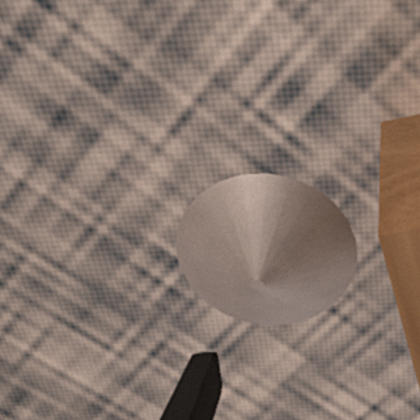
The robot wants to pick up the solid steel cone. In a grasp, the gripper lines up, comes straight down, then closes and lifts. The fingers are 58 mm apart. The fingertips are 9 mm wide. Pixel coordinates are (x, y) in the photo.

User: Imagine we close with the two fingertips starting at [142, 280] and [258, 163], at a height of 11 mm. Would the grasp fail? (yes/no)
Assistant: yes
